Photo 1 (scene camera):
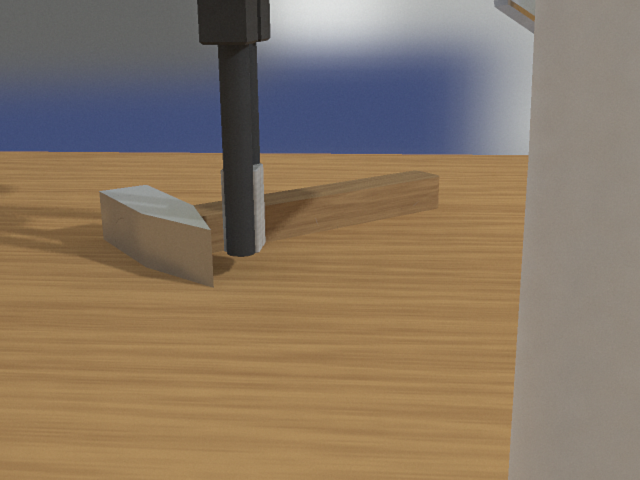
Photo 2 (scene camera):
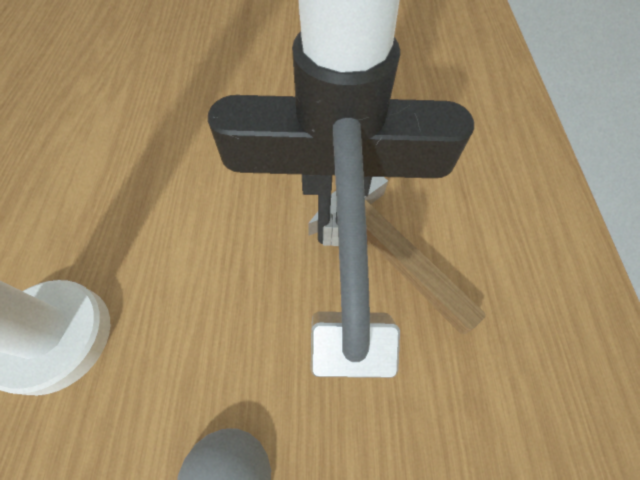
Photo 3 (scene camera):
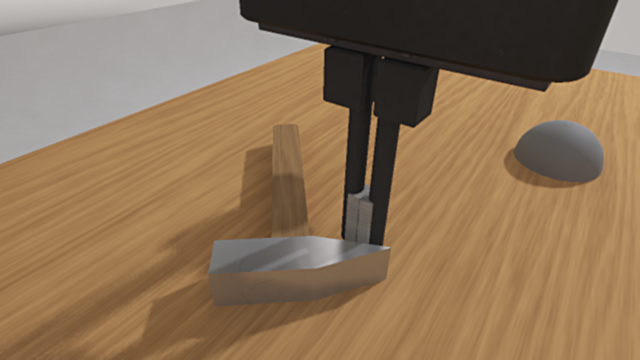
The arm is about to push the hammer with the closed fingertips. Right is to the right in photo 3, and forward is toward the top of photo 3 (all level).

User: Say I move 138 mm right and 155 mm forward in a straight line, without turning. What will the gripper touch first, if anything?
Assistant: Nothing
